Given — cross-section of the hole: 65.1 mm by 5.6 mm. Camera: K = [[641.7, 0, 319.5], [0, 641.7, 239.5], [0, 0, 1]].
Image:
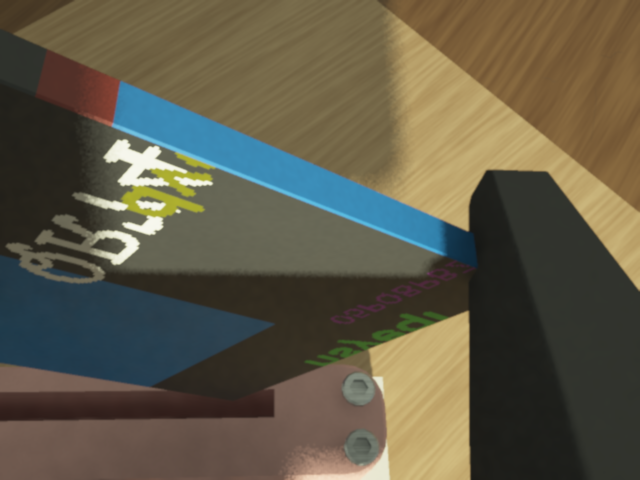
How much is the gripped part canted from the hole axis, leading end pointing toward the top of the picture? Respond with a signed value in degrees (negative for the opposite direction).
-2
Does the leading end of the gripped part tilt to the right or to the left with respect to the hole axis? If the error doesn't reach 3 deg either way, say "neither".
left
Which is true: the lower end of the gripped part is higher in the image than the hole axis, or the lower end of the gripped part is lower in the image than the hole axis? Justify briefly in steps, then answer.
Leading end at (65, 360), hole at (108, 405)
Gap along the axis ≈ 23.9 mm
Pushed straight in, it lands at (100, 393)
Its miss has a component of 12.2 px toward the top of the picture
Scale that way ≈ 5.18 px/mm
Offset = 12.2 / 5.18 = 2.4 mm
So: higher
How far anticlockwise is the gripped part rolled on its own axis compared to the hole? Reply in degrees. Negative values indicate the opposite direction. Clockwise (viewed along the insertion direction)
-1
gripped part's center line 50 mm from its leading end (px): (220, 249)
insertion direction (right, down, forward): [-0.07, 0.44, 0.90]
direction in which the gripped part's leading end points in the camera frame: [-0.62, 0.37, 0.69]
